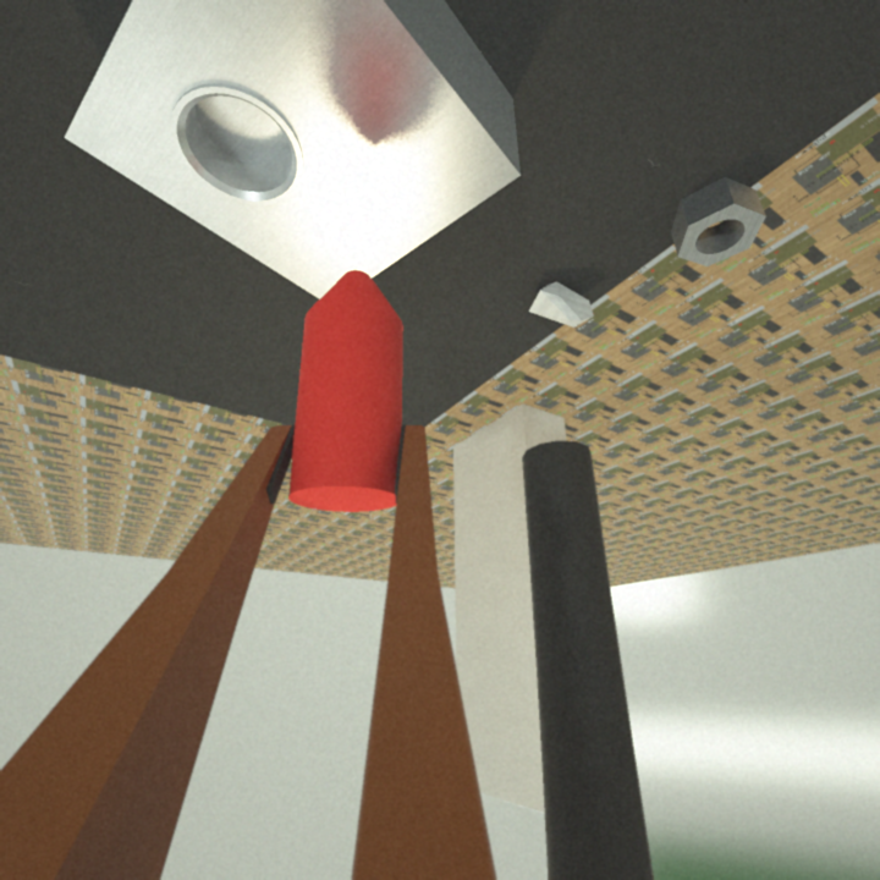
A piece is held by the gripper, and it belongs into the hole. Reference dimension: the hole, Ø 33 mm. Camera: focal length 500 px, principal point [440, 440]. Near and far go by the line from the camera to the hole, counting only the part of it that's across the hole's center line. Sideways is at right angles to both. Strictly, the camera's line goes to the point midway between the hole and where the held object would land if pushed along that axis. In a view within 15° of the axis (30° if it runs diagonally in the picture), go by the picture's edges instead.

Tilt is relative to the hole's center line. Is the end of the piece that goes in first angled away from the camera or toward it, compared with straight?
toward

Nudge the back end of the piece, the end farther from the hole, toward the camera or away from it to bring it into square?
Toward the camera

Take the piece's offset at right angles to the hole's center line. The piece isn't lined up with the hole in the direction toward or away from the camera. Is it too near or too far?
Too far

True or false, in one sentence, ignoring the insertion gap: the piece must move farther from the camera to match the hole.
False, it must not move farther from the camera.

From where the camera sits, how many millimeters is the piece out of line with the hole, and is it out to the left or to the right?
43 mm, to the right

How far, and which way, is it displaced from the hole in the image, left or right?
43 mm right

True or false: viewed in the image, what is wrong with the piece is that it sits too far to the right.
True

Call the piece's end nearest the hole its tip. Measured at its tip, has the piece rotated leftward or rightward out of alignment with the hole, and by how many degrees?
Leftward, 3°

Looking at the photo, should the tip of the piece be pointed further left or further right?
It should be pointed further right.
